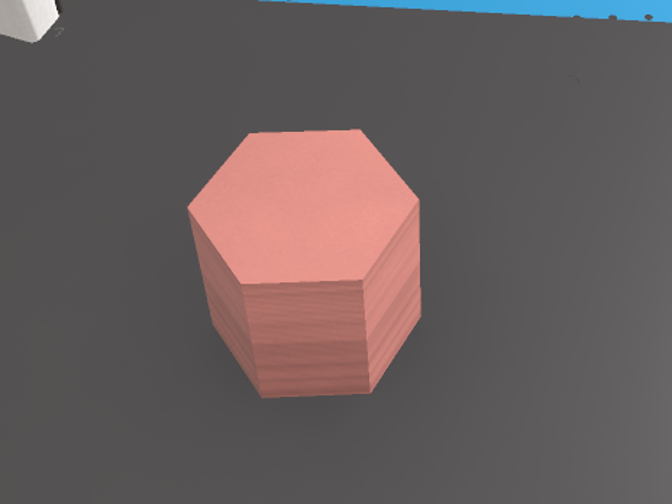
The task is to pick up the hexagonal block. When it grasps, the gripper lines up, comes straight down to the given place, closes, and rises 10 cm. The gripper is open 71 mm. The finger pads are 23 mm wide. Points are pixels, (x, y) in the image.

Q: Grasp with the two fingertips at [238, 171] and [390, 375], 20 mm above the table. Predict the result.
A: It's held firmly, and lifts cleanly.
